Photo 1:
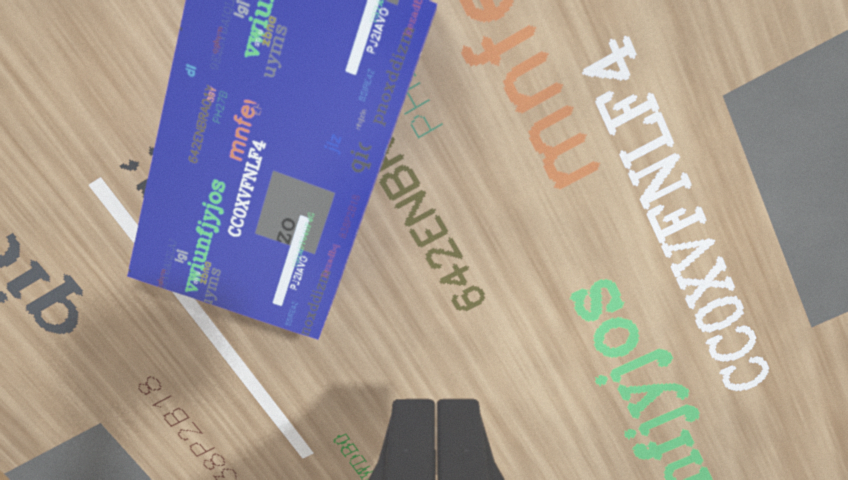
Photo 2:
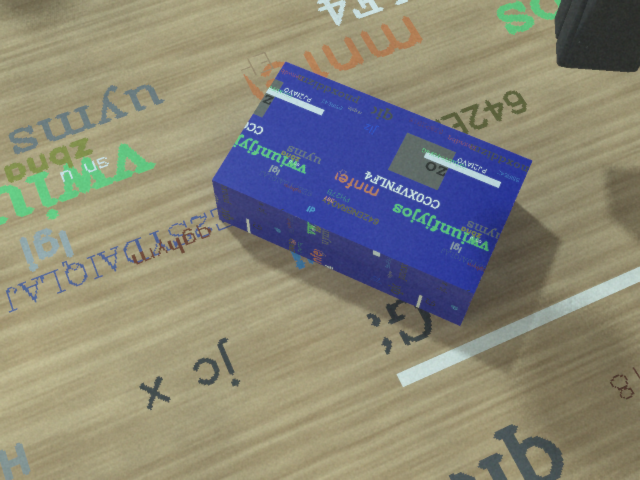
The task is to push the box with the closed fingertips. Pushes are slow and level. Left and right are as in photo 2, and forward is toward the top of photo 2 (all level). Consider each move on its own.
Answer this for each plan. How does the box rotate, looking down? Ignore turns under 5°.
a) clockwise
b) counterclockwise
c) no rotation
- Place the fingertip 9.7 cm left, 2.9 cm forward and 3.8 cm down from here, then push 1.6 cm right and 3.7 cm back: b
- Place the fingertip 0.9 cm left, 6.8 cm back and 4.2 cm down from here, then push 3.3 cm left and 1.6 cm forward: c
